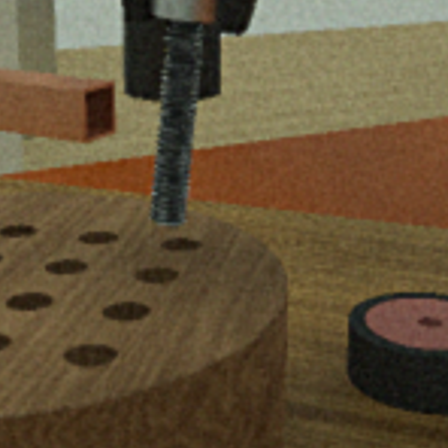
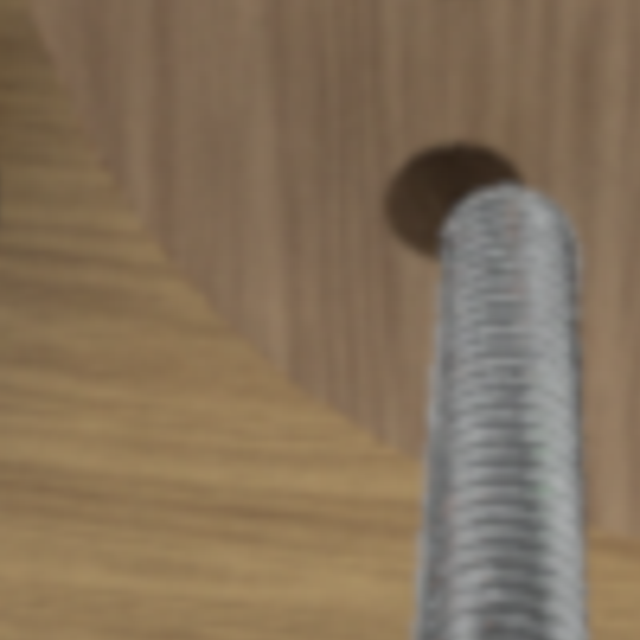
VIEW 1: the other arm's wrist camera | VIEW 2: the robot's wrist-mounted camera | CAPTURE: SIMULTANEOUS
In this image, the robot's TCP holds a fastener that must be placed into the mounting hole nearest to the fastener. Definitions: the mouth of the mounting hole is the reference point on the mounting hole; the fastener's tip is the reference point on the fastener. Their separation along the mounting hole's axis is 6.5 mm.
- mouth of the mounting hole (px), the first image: (181, 244)
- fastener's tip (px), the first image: (167, 221)
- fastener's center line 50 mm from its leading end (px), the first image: (185, 31)
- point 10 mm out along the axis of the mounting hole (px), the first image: (181, 208)
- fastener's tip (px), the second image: (510, 240)
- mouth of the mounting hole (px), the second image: (456, 203)
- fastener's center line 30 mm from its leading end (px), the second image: (503, 512)
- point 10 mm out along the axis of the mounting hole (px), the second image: (465, 277)
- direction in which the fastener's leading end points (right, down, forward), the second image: [0.02, -0.42, 0.91]
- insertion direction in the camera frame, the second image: [-0.08, -0.41, 0.91]
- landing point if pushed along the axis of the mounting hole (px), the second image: (503, 193)
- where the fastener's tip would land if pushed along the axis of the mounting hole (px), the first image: (167, 244)
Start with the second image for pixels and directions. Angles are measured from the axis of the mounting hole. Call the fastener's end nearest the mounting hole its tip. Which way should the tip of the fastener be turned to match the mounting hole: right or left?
Left
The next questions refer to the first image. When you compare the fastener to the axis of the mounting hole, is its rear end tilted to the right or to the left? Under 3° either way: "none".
right
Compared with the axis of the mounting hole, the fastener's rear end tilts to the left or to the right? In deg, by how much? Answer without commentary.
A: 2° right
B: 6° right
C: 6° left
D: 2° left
B
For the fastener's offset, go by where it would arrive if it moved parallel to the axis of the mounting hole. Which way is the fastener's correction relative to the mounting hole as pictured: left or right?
Right
